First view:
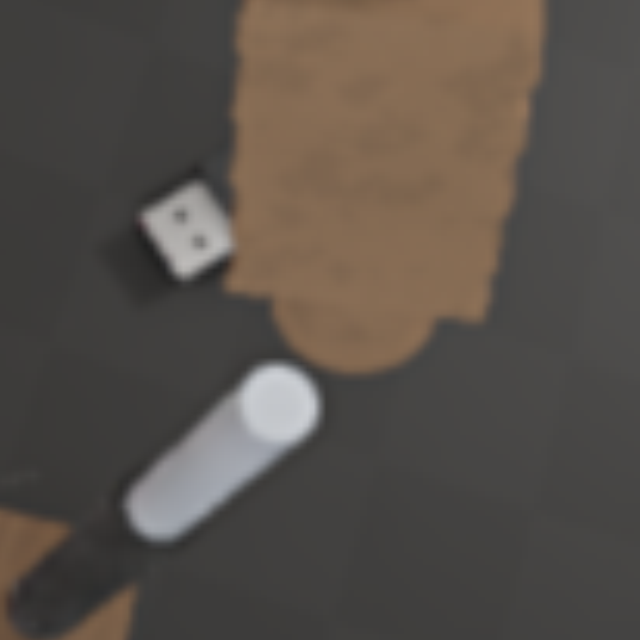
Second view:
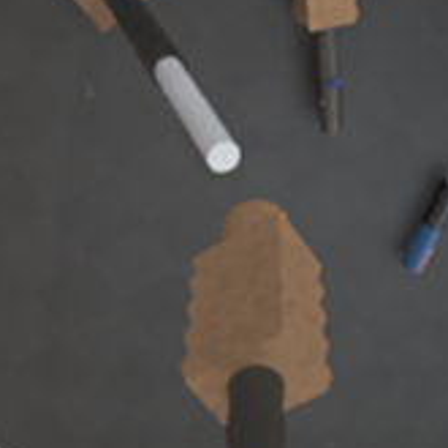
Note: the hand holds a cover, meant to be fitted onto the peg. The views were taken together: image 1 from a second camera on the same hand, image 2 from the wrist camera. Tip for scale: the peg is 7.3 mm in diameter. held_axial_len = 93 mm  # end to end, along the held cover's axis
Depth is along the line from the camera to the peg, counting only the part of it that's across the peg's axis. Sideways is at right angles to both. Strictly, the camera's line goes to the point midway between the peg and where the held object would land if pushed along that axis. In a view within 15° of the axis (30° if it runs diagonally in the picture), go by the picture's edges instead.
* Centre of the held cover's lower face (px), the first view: (354, 302)
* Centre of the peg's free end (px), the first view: (278, 404)
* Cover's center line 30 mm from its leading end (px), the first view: (382, 88)
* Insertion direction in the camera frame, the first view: [-0.25, 0.49, 0.83]
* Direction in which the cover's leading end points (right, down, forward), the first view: [-0.02, 0.69, 0.72]
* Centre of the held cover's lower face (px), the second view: (256, 228)
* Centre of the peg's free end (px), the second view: (223, 156)
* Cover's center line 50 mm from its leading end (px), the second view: (256, 398)
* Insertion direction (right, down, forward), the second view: [-0.22, -0.49, 0.84]
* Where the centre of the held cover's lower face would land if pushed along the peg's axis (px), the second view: (214, 159)
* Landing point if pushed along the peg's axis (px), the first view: (260, 390)

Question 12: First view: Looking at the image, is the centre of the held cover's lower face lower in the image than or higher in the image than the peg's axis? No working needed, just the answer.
Higher

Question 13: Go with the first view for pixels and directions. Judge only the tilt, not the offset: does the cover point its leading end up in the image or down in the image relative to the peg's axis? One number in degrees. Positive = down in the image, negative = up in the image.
+13

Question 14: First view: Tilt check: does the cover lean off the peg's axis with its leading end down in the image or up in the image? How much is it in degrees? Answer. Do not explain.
Down, 13 degrees

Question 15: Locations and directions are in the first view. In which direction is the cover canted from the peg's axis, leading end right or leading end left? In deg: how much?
Right, 13 degrees

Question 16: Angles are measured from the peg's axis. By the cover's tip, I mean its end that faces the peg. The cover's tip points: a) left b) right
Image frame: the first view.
b

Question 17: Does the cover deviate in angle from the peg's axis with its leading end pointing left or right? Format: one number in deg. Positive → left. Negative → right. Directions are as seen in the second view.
-16

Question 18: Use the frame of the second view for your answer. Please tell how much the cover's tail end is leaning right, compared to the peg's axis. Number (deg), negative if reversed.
-16
